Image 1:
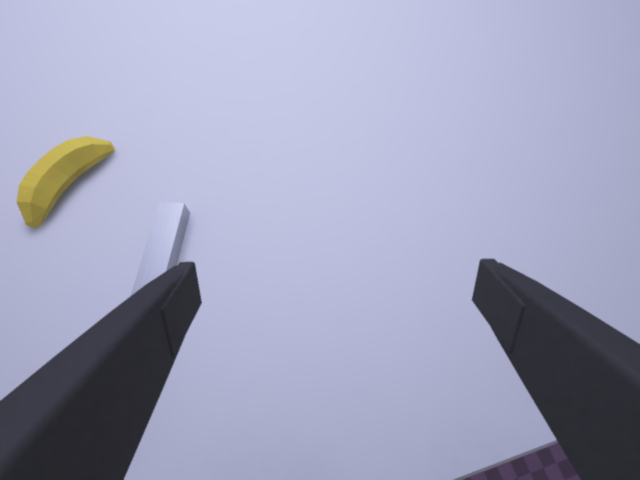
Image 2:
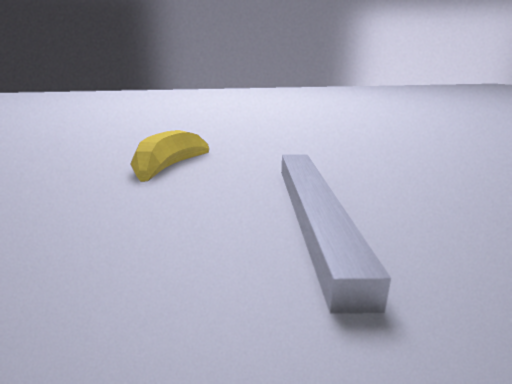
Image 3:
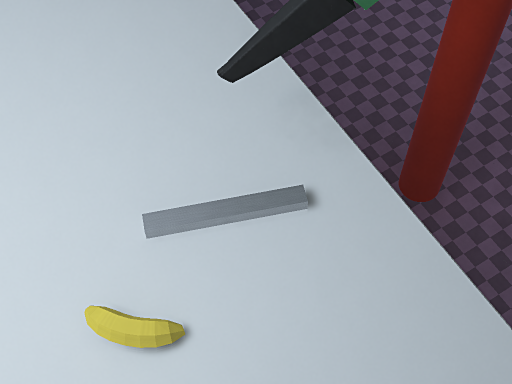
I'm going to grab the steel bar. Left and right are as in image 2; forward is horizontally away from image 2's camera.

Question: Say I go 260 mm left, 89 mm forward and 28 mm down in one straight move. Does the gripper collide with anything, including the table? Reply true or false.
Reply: false
